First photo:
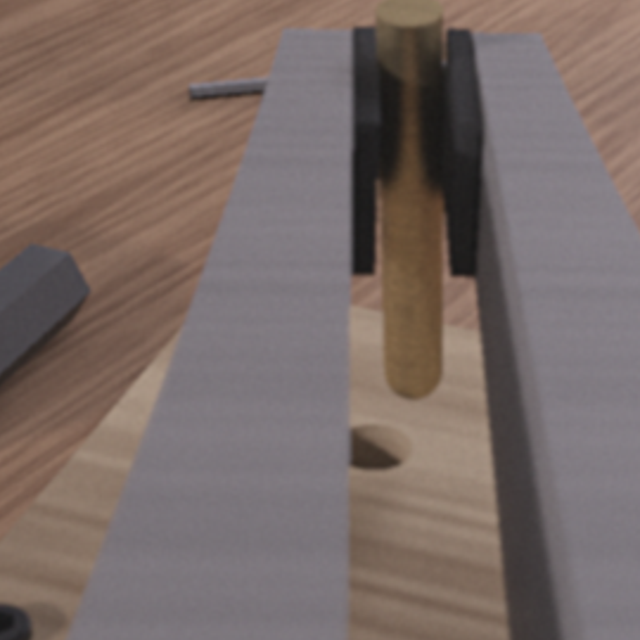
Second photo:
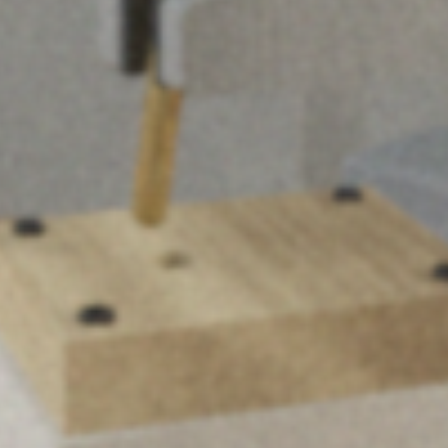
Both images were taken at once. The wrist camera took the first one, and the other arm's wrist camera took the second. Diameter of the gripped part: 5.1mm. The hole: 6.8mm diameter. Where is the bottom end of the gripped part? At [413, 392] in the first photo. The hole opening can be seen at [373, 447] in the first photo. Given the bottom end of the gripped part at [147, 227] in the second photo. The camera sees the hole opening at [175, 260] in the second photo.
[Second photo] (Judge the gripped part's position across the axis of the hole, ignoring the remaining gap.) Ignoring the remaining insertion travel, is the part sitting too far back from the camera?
Yes.
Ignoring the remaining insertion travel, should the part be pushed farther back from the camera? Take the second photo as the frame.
No.
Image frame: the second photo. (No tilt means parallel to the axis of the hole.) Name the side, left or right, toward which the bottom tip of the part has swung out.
left
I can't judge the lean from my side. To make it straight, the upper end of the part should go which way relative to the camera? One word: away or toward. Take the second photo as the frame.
toward
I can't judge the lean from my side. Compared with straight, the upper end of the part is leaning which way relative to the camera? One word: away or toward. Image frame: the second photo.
away
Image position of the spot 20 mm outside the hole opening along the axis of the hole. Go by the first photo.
[378, 241]
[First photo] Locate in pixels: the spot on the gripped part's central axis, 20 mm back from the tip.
[411, 199]
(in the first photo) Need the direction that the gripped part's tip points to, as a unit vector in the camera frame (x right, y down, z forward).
[0.01, 0.84, 0.54]
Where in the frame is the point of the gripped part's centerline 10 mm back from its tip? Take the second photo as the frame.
[156, 155]
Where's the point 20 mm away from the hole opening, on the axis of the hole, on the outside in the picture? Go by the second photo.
[175, 116]
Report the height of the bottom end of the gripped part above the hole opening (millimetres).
4
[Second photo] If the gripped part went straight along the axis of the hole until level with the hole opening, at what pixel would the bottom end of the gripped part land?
[147, 256]
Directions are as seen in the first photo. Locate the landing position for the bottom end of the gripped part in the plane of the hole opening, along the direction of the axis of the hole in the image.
[412, 433]
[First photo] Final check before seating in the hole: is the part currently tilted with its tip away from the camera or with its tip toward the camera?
It is tilted with its tip 7° away from the camera.
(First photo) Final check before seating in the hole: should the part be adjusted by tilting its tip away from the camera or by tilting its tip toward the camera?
It should be adjusted by tilting its tip 7° toward the camera.
